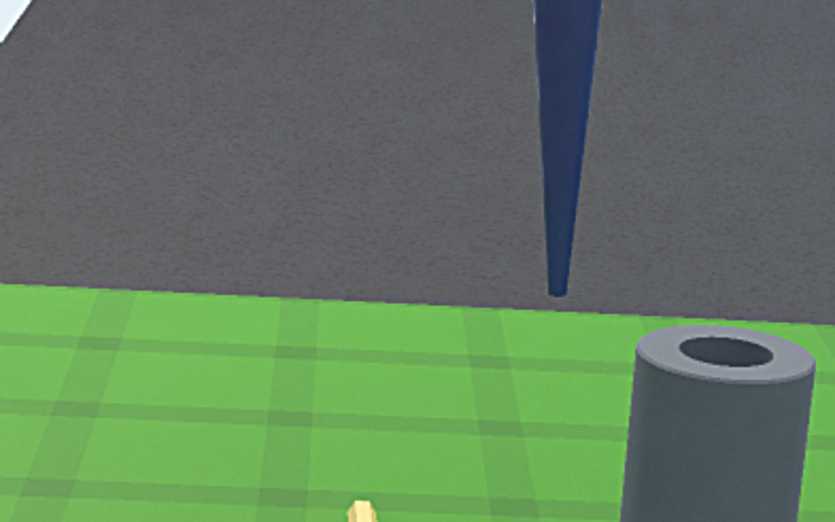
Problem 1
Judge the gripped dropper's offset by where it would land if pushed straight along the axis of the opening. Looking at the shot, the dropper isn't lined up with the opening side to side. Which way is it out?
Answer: Left

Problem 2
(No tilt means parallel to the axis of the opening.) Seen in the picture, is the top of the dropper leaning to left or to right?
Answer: left

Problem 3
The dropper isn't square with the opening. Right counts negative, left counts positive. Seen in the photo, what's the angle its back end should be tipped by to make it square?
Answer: -2.5°

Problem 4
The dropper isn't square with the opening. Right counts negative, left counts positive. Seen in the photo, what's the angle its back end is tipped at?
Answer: 2.5°

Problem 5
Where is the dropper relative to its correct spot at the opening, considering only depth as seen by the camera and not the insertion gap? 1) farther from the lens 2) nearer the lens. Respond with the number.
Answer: 2

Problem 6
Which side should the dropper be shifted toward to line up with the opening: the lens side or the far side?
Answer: the far side
